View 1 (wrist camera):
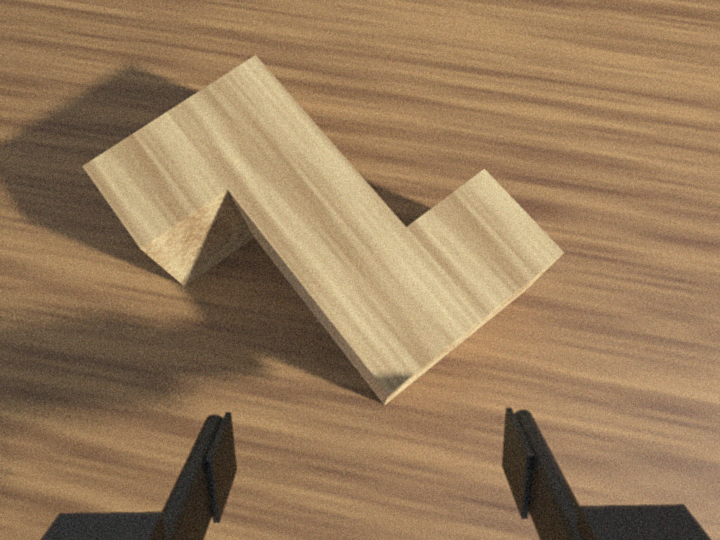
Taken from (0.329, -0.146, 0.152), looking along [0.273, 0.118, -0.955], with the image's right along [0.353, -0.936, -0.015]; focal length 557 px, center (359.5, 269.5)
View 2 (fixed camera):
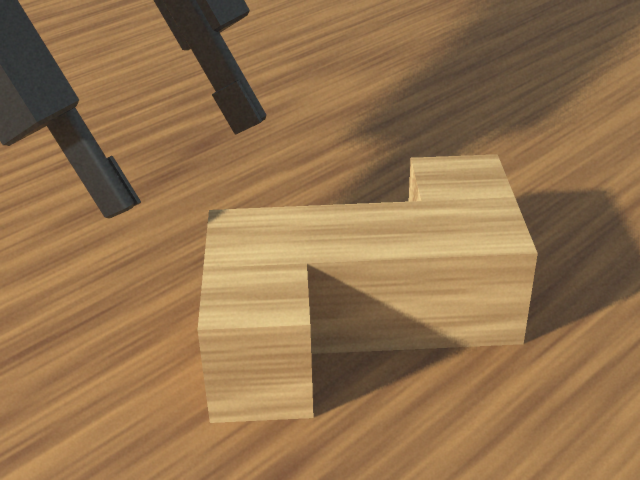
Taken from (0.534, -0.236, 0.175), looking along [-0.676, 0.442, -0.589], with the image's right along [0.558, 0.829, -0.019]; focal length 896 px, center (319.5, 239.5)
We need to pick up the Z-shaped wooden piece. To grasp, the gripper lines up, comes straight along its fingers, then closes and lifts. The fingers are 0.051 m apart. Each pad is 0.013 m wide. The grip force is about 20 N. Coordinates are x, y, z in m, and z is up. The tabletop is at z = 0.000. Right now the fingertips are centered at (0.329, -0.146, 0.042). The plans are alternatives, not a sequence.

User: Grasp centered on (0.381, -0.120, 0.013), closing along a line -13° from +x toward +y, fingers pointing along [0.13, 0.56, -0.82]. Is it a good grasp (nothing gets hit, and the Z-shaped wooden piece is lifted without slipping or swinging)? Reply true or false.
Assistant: false

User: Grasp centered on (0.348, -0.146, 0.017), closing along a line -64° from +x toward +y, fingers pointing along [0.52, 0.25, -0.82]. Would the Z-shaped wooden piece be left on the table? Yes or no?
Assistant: Yes

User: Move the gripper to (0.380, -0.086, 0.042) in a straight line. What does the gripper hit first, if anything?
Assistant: Nothing
